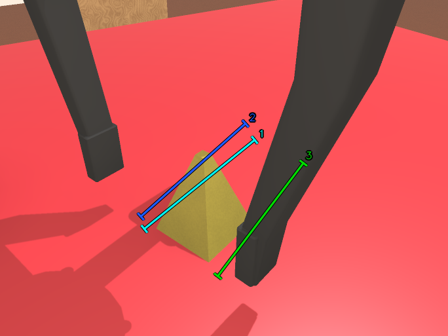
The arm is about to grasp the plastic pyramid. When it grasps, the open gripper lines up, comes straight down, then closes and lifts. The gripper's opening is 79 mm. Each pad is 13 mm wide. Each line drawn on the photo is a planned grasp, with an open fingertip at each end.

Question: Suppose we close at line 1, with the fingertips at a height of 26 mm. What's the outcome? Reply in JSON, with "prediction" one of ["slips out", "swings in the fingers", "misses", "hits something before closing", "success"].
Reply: {"prediction": "success"}
